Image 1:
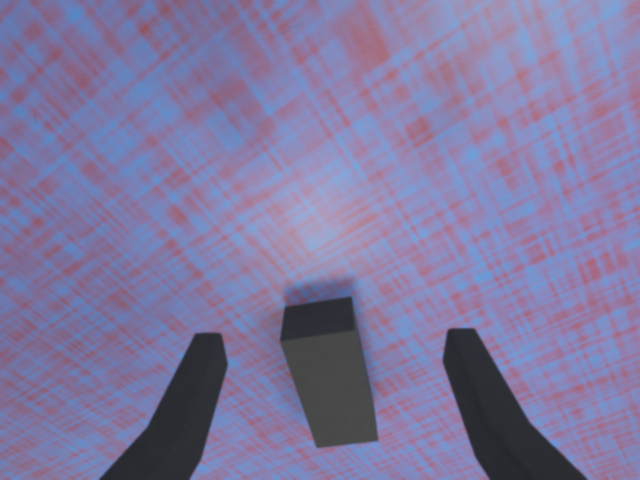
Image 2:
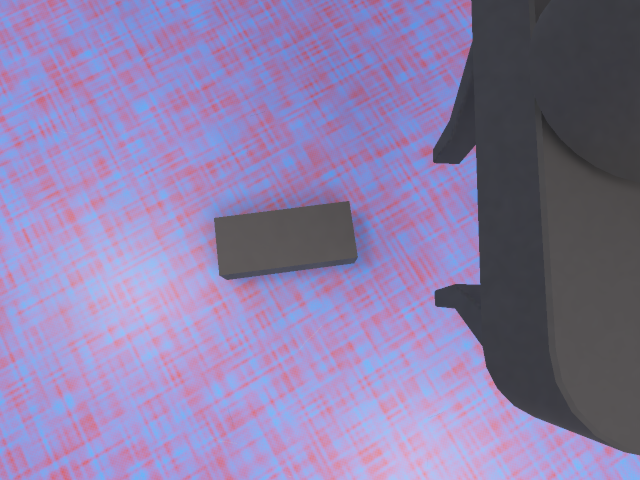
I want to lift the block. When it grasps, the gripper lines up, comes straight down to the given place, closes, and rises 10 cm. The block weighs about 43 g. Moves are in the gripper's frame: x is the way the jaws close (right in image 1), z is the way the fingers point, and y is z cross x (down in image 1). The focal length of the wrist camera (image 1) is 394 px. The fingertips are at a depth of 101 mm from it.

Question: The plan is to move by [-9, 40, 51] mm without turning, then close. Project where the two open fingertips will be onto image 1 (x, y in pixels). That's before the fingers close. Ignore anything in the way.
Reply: [246, 331] and [379, 328]

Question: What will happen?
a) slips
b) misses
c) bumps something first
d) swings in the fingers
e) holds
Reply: e
